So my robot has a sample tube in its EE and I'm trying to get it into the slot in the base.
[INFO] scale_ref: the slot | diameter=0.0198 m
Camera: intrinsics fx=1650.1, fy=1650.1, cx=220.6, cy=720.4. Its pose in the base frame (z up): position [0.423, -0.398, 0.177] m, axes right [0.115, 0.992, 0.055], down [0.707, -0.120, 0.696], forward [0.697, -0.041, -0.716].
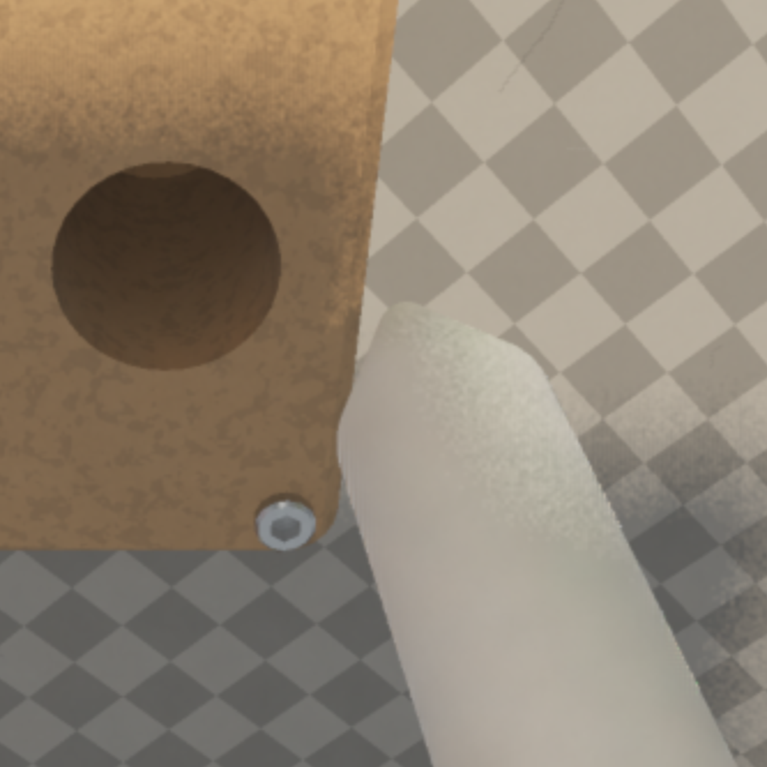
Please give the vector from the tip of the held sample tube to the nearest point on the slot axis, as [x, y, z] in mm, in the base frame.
[0.3, -18.6, 0.0]
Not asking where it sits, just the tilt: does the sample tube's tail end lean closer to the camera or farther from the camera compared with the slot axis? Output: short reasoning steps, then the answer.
Leading end at [403, 324]
30 mm back along its center line: [498, 564]
If it were straight, that would be at [463, 561]
The difference has a component of 9.6 px farther from the camera
At about 11.55 px/mm, that's 9.6 / 11.55 = 0.8 mm
Its tail end leans asin(0.8 / 30) = 2° that way, so its leading end points closer to the camera
Answer: Farther
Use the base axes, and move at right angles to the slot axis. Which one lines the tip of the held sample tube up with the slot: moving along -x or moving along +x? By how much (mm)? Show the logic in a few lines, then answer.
Move right ≈ -18.6 mm, along [-0.05, 1.00, 0.00]
Move farther from the camera ≈ -0.6 mm, along [1.00, 0.05, 0.00]
x: -18.6 × -0.05 + -0.6 × 1.0 = 0.3 mm
Answer: +x, 0.3 mm
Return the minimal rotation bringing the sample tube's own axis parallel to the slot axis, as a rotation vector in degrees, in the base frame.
[4, -1, 0]
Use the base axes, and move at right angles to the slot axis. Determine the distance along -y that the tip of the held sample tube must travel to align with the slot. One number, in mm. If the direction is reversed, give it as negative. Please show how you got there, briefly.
Move right ≈ -18.6 mm, along [-0.05, 1.00, 0.00]
Move farther from the camera ≈ -0.6 mm, along [1.00, 0.05, 0.00]
y: -18.6 × 1.0 + -0.6 × 0.05 = -18.6 mm
Answer: +18.6
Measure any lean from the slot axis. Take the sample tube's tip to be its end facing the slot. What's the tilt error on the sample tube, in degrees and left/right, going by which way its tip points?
4° left
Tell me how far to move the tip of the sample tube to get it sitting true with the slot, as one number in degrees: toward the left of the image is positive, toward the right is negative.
-4°
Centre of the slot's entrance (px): [166, 271]
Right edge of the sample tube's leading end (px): [428, 319]
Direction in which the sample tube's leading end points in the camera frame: [-0.13, -0.70, 0.70]
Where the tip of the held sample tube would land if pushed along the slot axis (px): [381, 239]
